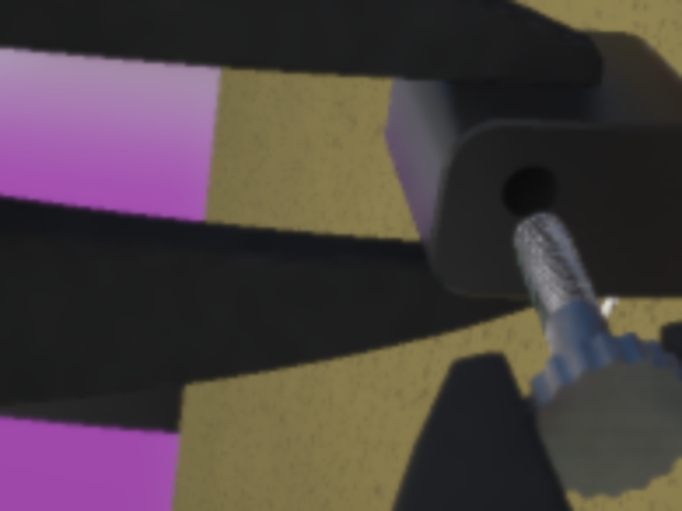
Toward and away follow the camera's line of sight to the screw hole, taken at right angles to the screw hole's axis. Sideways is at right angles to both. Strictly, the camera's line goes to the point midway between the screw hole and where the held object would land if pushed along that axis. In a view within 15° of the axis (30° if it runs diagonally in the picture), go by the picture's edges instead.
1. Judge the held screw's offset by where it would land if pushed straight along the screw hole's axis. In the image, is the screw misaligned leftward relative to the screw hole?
Yes

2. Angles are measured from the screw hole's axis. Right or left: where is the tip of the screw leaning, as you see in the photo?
right

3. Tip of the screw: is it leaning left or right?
Right.
